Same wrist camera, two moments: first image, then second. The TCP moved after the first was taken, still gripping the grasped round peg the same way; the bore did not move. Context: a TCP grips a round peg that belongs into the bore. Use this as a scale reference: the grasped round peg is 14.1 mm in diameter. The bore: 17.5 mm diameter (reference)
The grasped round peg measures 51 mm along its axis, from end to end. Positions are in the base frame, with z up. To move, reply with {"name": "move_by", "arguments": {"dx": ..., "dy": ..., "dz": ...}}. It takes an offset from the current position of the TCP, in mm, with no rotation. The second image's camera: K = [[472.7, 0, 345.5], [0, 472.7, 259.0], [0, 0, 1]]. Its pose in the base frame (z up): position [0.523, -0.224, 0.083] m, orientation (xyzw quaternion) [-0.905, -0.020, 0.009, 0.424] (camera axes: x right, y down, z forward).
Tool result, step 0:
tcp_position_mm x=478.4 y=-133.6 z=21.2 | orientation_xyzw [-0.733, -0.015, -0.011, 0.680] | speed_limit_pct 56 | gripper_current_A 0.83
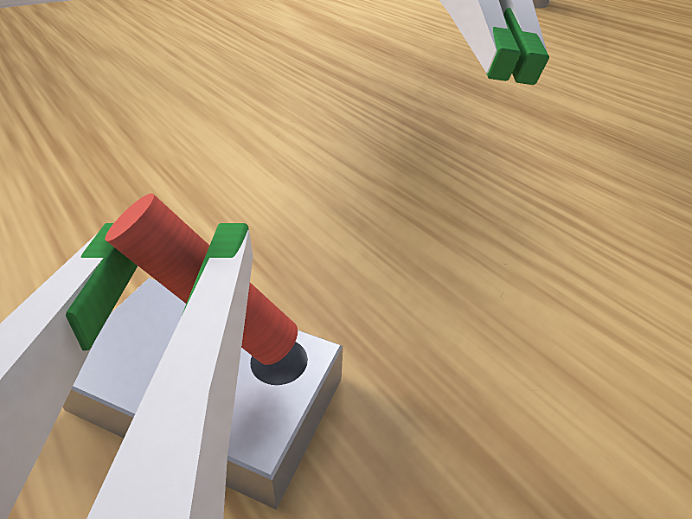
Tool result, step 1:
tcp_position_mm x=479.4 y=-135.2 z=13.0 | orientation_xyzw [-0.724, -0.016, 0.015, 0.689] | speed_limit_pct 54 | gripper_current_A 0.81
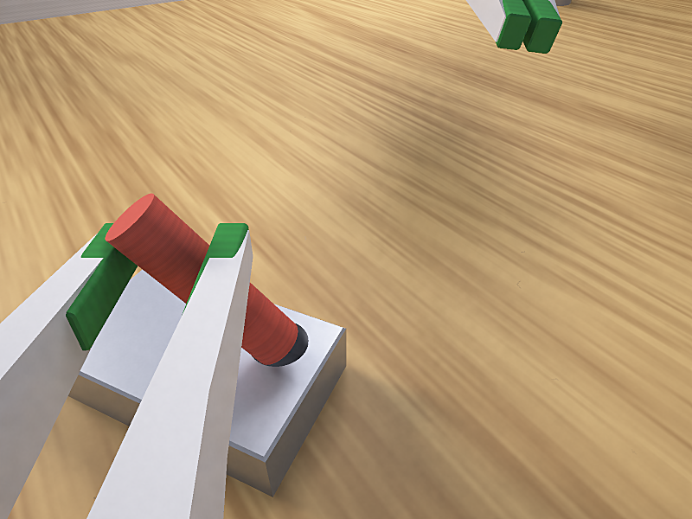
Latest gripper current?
0.81 A
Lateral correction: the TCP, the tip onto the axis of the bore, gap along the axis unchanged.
{"name": "move_by", "arguments": {"dx": -1.0, "dy": 5.0, "dz": 0.0}}
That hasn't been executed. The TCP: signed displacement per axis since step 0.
x=1.0 y=-1.6 z=-8.2
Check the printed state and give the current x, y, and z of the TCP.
x=479.4 y=-135.2 z=13.0
